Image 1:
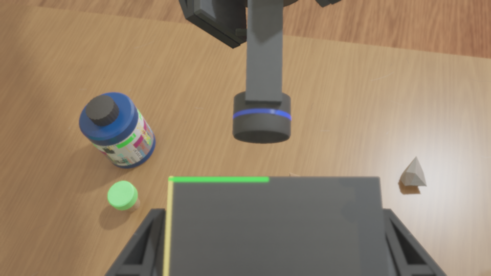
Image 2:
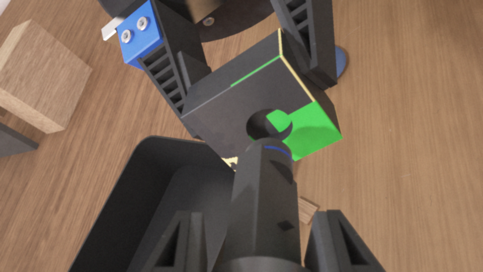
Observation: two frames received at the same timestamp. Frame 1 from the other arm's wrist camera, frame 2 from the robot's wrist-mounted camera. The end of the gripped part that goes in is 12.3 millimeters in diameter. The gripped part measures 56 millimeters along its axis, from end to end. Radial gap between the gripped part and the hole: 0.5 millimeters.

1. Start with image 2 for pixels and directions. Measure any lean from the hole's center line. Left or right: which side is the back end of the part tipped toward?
Left

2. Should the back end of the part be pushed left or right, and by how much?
Right, 2°
